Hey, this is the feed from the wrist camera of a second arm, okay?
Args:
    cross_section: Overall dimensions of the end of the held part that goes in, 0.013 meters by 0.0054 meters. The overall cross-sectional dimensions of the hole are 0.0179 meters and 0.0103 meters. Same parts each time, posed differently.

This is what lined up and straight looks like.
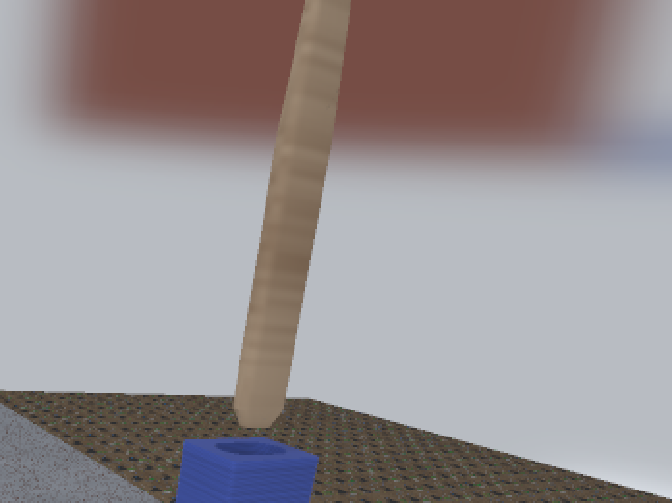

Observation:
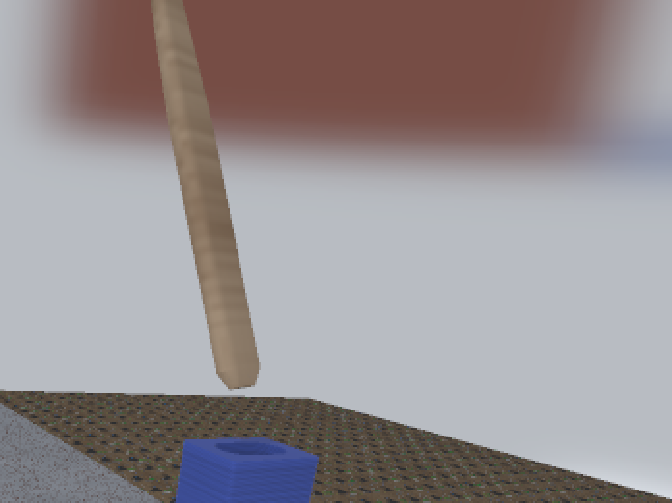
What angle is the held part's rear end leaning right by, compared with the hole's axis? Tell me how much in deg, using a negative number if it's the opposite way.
-20.1
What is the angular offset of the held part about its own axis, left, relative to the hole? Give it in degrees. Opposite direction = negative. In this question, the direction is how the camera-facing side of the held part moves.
-15.0
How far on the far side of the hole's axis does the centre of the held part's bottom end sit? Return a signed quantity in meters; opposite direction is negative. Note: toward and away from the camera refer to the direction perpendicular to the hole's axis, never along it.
0.0027
